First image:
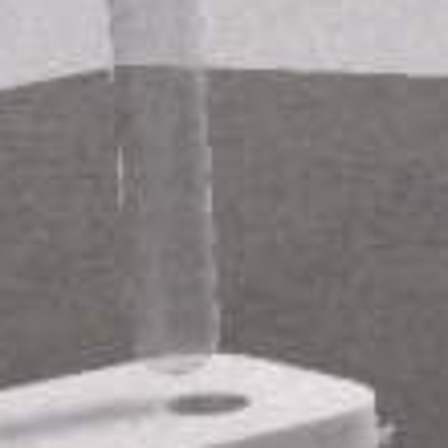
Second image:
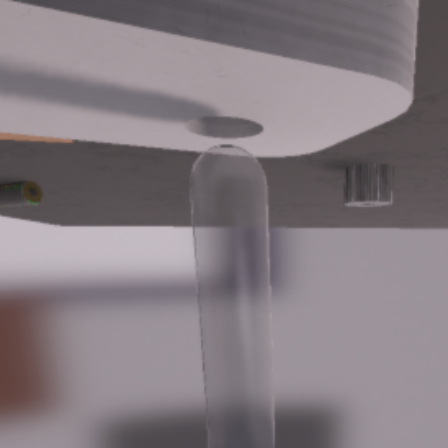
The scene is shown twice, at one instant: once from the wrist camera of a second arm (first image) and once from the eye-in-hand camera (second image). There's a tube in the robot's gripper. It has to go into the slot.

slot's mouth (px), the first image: (204, 404)
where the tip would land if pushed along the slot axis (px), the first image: (177, 400)
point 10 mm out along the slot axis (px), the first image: (200, 314)

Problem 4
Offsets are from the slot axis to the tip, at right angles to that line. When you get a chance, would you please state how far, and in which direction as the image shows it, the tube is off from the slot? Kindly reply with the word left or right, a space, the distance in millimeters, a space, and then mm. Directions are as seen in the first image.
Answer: left 3.0 mm

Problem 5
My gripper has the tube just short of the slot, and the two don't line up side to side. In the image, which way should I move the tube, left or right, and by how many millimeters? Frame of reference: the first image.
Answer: Right, 3.0 mm
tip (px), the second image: (226, 146)

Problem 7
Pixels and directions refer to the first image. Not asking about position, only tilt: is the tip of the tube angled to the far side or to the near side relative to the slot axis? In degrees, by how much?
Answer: 1° to the near side
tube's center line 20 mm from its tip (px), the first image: (165, 192)
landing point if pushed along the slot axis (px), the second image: (225, 119)
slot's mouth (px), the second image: (224, 128)

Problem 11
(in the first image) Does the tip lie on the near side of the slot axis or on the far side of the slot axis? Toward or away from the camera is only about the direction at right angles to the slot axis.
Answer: far side
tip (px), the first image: (176, 374)
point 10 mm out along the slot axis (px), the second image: (227, 208)
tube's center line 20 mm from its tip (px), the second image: (235, 306)
